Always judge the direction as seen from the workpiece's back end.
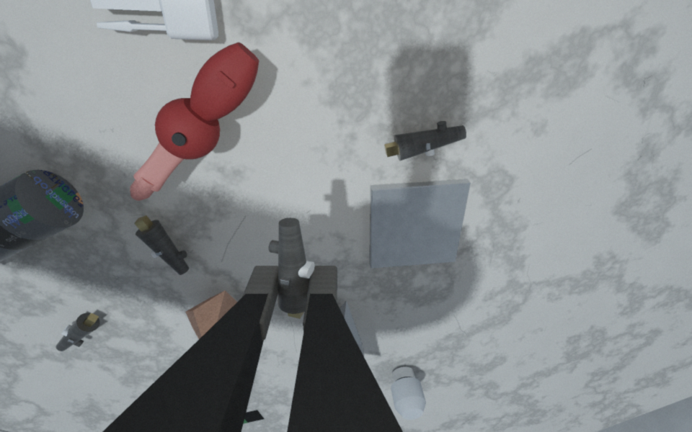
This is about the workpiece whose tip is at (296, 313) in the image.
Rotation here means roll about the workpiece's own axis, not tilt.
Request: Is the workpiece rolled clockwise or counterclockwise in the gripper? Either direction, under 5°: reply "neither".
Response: Clockwise

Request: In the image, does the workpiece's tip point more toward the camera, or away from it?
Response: Away
